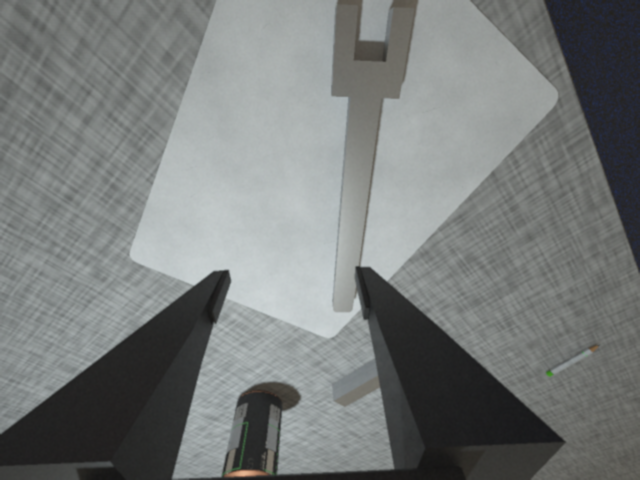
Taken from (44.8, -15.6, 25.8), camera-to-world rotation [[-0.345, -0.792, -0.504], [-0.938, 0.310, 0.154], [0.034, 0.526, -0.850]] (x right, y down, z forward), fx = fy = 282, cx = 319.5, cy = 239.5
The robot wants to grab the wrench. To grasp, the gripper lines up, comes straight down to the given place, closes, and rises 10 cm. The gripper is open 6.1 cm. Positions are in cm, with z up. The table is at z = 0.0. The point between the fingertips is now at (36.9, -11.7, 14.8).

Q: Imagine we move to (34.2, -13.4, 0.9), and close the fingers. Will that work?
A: No
